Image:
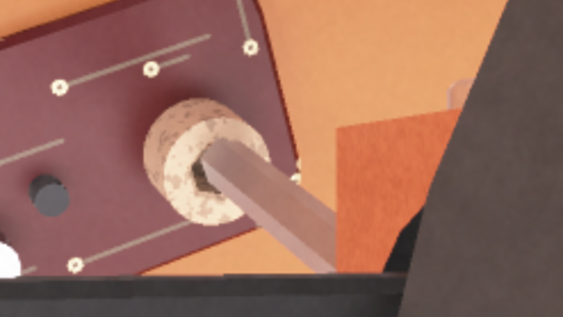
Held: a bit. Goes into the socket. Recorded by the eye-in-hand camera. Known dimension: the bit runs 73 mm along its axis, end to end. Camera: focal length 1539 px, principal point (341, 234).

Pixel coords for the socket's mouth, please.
(217, 171)
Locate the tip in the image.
(223, 160)
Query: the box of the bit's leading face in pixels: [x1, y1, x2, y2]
[200, 137, 246, 183]
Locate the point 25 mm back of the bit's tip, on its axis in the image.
(314, 233)
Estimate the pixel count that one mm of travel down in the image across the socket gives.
8.8
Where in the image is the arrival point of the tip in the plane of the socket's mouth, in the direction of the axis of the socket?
(217, 155)
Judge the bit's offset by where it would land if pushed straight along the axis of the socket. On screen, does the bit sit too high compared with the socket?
Yes
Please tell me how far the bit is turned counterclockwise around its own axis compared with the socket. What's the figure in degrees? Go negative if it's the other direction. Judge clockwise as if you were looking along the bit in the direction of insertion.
1
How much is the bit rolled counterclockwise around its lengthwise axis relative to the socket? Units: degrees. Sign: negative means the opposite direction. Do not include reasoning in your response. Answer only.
1
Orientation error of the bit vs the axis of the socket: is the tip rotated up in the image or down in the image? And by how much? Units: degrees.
Down, 2°
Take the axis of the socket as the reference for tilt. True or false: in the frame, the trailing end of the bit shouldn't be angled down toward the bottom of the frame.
False
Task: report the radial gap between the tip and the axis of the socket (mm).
1.9 mm
